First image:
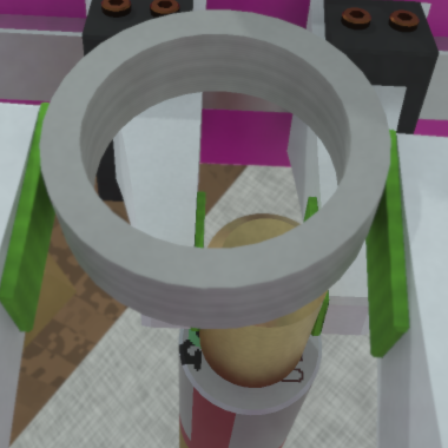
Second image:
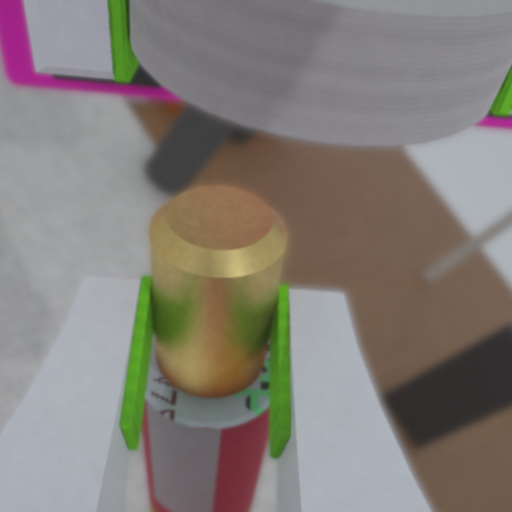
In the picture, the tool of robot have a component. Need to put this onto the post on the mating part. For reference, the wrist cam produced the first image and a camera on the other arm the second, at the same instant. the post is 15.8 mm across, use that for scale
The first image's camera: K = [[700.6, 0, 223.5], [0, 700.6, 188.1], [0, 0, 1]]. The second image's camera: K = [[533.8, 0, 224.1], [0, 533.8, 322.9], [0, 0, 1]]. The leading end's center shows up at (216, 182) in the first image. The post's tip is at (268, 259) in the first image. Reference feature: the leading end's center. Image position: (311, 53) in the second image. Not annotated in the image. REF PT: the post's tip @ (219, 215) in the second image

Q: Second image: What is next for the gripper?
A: Swing the component's tail end 3 deg left, pivoting on its leading end. Move the component 7.0 mm left. Then guide it straight on.
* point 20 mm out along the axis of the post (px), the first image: (289, 163)
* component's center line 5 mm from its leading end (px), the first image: (215, 153)
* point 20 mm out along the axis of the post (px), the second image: (232, 17)
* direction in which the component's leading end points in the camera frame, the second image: [-0.11, 0.66, 0.74]
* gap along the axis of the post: 17.3 mm
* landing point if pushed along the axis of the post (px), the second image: (283, 215)
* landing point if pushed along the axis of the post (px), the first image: (210, 263)
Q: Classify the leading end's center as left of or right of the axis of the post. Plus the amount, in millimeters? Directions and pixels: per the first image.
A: left, 6.9 mm
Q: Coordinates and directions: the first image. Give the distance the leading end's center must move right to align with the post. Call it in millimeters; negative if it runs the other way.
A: +6.9
